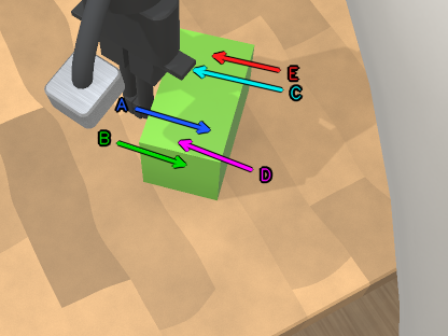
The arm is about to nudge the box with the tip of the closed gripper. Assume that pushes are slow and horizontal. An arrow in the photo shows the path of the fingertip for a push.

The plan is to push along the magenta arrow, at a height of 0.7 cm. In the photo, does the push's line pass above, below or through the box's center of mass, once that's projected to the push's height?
Below it

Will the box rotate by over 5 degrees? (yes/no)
yes
